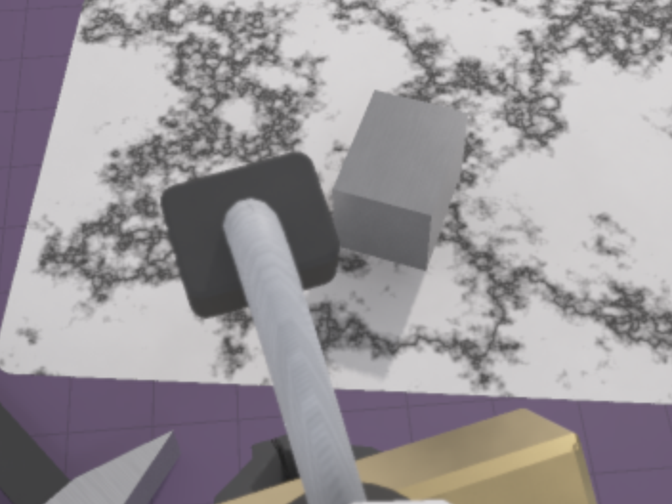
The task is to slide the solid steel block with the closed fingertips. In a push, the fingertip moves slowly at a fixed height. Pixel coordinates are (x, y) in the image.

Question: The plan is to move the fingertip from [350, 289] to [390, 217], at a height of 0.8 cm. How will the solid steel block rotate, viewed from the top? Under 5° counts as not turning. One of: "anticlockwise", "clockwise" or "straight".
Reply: straight
